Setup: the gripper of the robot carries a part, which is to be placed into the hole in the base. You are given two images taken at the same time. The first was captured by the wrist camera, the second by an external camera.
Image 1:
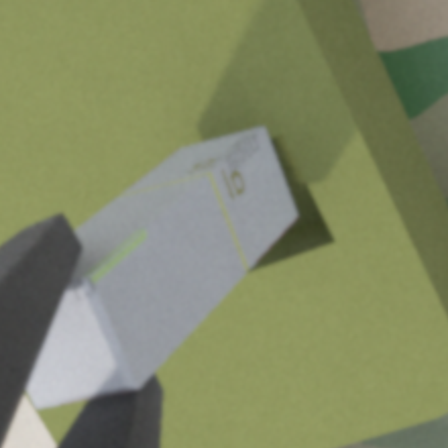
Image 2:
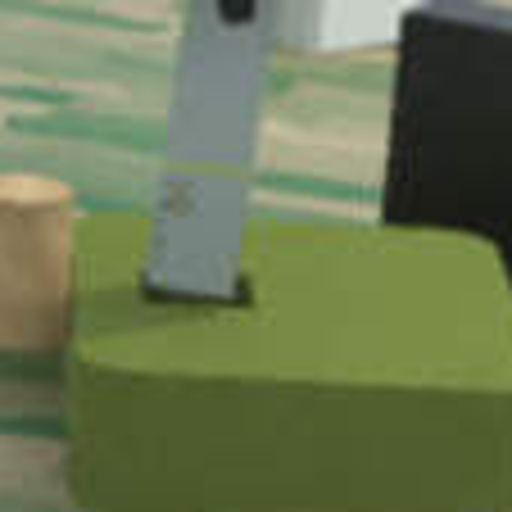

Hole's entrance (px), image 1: (255, 208)
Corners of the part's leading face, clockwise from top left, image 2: (155, 260), (230, 272), (226, 299), (150, 287)
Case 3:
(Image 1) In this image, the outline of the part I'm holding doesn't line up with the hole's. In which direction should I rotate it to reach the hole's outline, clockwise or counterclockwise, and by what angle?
Counterclockwise, 5°.
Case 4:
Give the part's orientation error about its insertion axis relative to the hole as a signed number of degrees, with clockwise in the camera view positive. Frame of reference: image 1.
5°
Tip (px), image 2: (190, 279)
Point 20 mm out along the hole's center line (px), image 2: (205, 168)
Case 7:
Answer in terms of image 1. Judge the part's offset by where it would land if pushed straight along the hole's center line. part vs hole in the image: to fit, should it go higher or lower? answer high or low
low
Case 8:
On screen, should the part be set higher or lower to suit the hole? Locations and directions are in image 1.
lower
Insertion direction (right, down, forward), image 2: [-0.07, 0.86, 0.50]
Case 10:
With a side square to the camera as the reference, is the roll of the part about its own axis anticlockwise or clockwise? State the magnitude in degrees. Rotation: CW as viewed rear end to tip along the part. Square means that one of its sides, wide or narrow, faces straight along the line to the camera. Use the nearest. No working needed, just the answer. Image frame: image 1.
Clockwise, 25°
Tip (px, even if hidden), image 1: (241, 180)
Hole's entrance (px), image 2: (196, 288)
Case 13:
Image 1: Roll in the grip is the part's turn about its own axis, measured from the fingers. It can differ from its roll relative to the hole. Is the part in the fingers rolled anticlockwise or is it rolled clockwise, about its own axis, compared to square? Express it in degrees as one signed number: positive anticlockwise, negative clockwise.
-5
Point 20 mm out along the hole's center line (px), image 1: (216, 265)
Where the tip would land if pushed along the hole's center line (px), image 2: (189, 298)
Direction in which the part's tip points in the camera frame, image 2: [-0.14, 0.82, 0.55]
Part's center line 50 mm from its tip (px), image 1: (83, 325)
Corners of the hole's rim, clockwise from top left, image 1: (175, 174), (282, 134), (335, 242), (231, 278)
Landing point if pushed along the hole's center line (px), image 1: (247, 172)
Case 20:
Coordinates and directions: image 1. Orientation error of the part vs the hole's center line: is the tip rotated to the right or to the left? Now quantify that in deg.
Right, 5°
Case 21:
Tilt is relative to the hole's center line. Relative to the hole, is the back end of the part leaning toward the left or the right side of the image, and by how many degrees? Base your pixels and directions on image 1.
Toward the left side, 5 degrees
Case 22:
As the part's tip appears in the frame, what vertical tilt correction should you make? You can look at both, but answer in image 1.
Tip tilted up
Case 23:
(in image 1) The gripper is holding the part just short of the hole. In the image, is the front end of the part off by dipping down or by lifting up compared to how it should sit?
down
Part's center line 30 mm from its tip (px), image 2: (217, 100)
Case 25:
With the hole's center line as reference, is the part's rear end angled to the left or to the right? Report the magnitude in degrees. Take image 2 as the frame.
Right, 4°
